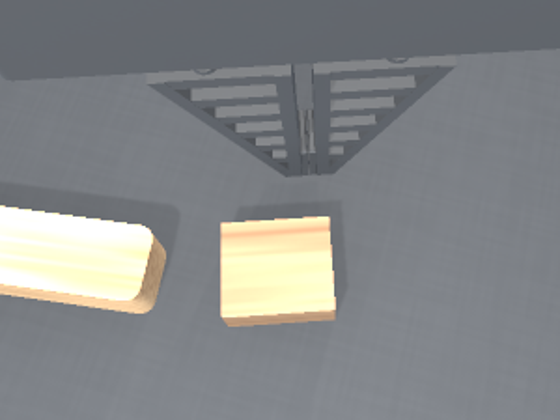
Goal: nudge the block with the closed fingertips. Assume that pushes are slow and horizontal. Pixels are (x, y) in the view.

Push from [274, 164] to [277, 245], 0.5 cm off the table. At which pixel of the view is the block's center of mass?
[278, 271]

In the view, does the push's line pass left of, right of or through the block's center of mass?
Through it

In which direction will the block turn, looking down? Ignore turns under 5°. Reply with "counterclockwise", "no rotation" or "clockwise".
no rotation
